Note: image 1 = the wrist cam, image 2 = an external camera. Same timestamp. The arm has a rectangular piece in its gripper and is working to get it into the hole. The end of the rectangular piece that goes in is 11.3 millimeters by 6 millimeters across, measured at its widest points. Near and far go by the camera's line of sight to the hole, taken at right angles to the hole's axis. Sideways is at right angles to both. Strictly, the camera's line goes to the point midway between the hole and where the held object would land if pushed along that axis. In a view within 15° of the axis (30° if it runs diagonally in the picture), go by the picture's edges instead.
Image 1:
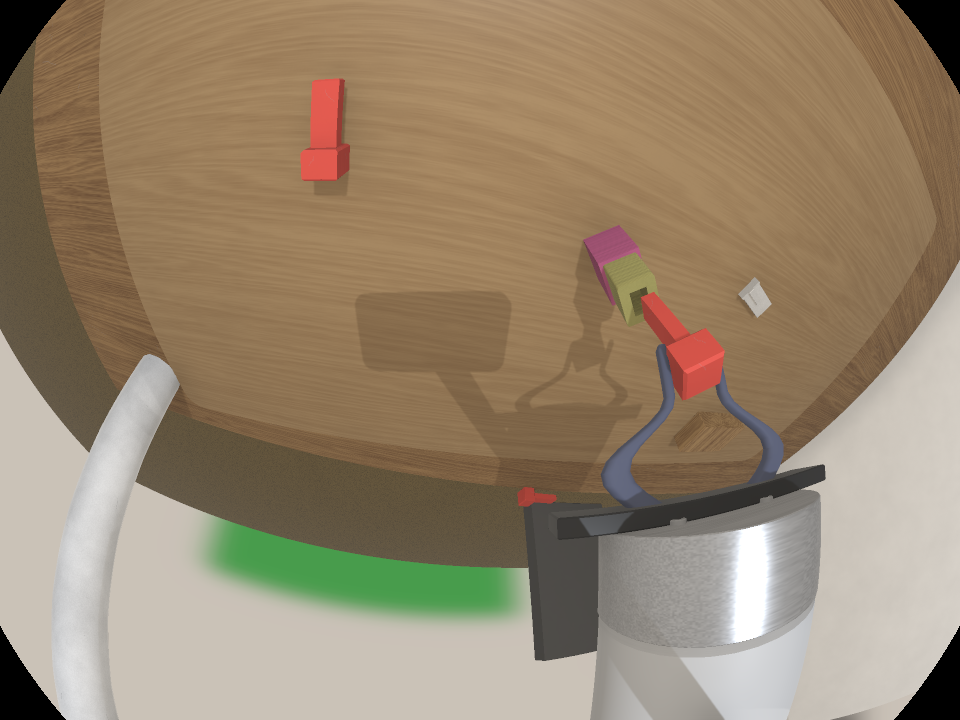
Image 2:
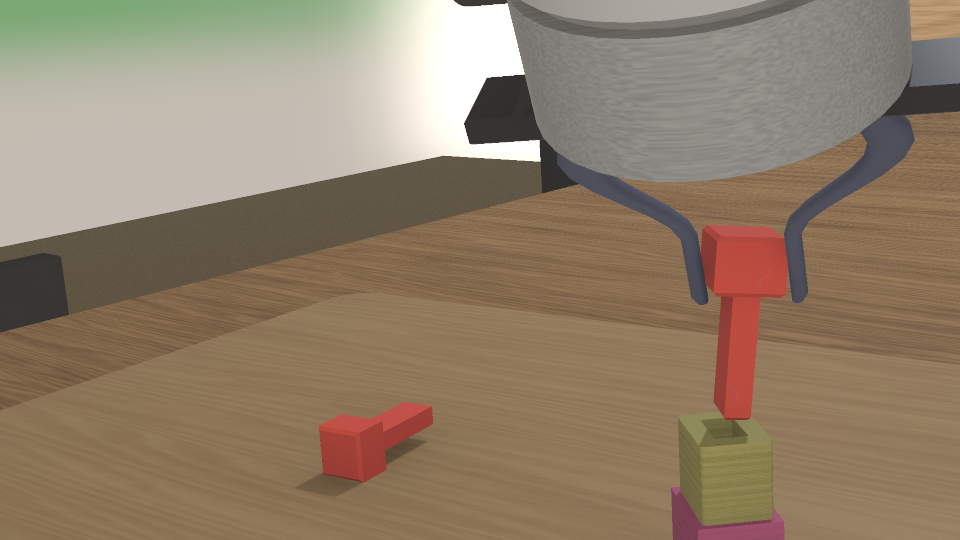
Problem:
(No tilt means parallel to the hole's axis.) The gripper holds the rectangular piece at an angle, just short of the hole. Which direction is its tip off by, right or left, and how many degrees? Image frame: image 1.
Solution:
Left, 6 degrees

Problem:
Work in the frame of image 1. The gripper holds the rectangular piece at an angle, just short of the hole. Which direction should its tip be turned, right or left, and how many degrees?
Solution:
Right, 6 degrees

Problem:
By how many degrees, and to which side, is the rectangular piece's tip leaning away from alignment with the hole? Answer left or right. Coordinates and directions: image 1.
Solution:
6 degrees, left

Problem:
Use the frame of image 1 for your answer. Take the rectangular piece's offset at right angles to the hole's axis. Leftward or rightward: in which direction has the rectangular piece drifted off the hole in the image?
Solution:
Rightward

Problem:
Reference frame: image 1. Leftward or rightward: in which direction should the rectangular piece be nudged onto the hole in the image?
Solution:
Leftward

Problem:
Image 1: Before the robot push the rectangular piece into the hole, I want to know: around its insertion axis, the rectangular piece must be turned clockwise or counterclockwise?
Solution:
Counterclockwise

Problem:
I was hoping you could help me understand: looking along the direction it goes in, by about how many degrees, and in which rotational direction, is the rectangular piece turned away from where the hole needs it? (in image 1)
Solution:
4° clockwise

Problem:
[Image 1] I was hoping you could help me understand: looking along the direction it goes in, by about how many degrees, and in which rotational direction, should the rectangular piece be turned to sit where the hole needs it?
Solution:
4° counterclockwise

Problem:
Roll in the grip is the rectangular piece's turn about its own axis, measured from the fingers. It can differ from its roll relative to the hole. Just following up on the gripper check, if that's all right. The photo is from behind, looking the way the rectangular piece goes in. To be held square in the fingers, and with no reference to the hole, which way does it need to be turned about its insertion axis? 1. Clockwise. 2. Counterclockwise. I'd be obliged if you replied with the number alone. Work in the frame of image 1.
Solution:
1
